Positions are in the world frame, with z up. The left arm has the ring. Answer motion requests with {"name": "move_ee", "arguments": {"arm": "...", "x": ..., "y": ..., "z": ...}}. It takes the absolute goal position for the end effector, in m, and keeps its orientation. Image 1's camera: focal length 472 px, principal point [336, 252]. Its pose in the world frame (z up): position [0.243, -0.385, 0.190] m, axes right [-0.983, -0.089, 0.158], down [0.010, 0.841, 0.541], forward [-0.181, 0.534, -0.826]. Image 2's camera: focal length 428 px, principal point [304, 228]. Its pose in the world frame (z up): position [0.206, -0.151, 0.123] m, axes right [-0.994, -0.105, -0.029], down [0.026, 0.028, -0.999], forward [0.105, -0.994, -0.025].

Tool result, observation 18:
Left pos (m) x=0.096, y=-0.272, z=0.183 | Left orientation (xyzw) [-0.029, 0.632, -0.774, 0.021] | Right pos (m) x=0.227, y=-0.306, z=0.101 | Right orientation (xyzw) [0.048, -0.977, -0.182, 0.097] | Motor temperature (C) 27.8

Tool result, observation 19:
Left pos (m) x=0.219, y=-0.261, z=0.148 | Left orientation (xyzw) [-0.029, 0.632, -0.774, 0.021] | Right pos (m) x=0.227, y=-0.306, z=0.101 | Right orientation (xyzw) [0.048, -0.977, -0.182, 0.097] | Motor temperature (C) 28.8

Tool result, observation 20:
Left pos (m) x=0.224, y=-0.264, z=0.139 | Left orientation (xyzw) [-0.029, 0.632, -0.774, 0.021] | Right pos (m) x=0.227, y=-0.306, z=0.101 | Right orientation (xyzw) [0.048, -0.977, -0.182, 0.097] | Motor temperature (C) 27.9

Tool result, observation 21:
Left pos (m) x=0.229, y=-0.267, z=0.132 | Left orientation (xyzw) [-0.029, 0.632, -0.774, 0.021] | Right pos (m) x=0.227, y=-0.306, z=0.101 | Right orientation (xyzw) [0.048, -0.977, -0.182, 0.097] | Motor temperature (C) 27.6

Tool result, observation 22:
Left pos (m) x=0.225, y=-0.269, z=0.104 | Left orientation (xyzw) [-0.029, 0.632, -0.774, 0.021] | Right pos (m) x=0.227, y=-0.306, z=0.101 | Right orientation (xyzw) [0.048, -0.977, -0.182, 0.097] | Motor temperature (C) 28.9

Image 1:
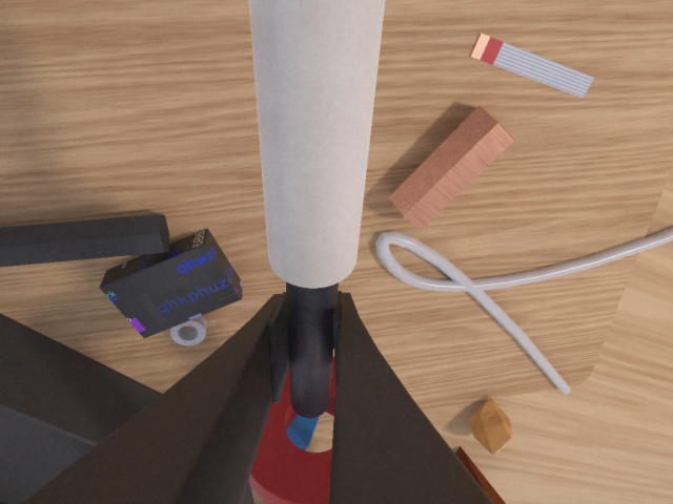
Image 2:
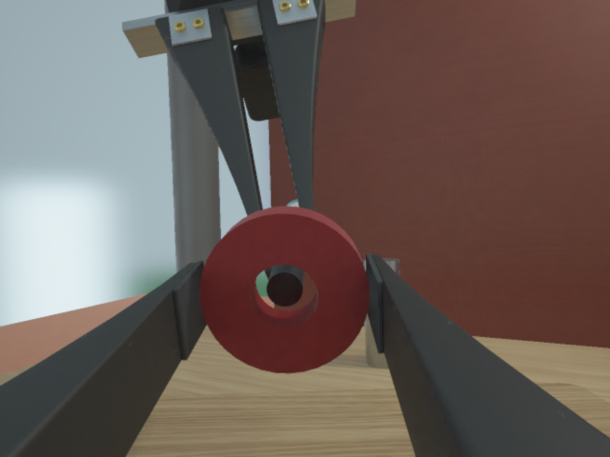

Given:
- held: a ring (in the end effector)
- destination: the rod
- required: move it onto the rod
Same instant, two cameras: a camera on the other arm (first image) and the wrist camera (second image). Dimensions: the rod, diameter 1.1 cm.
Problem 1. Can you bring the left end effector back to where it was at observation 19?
{"name": "move_ee", "arguments": {"arm": "left", "x": 0.219, "y": -0.261, "z": 0.148}}
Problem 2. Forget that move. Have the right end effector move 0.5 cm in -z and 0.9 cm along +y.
{"name": "move_ee", "arguments": {"arm": "right", "x": 0.227, "y": -0.297, "z": 0.096}}
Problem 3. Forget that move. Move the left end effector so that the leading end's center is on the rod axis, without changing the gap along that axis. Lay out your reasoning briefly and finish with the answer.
Now at x=0.225, y=-0.269, z=0.104
Move by x=0.001, y=-0.001, z=-0.004
x: 0.225 + 0.001 = 0.226
y: -0.269 - 0.001 = -0.270
z: 0.104 - 0.004 = 0.100
Answer: {"name": "move_ee", "arguments": {"arm": "left", "x": 0.226, "y": -0.270, "z": 0.100}}
